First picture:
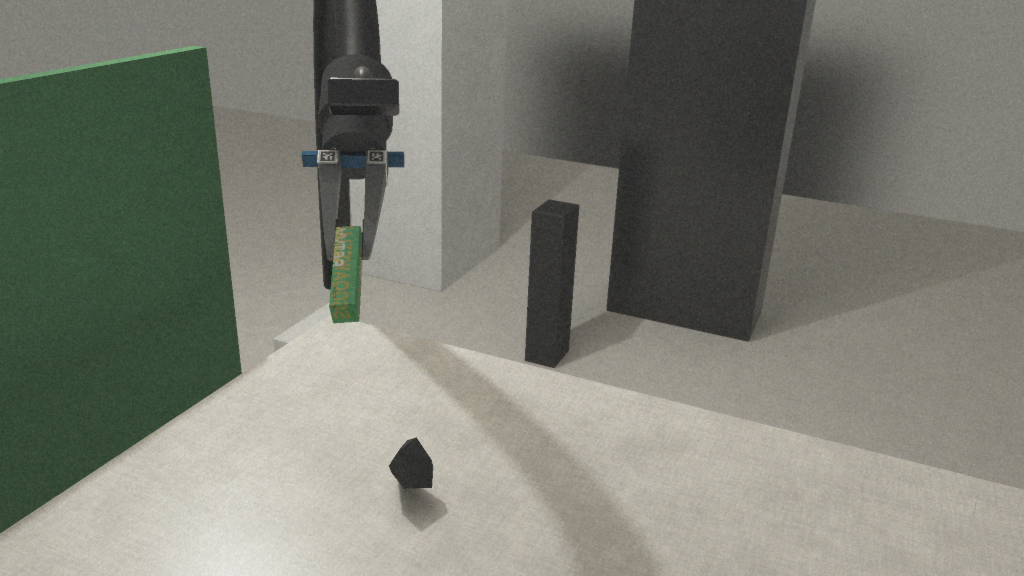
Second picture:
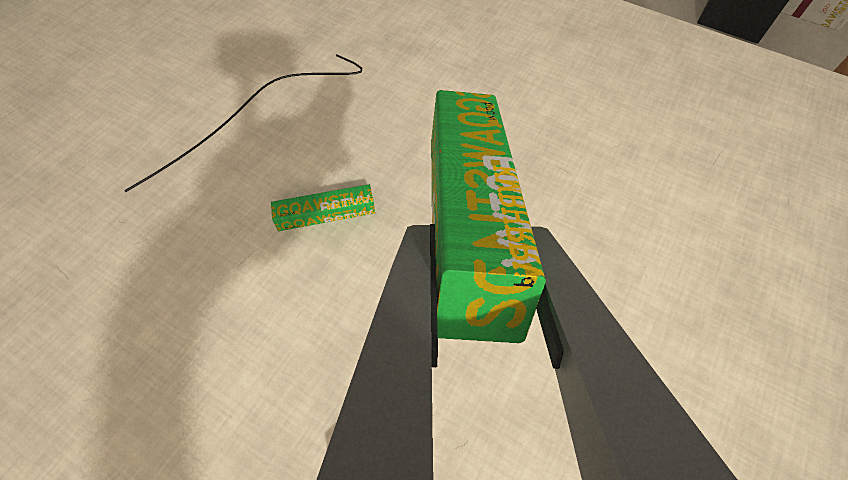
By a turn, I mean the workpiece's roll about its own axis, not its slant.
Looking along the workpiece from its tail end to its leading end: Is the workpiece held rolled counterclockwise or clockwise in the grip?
Clockwise

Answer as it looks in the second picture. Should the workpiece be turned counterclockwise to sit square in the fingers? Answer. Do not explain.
Yes
